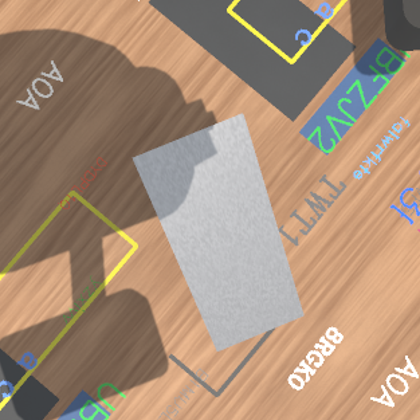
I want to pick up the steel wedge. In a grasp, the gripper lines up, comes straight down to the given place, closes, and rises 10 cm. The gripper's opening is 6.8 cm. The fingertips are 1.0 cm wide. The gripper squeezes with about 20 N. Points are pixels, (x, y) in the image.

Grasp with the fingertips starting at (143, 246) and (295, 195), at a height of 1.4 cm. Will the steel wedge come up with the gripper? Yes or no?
Yes
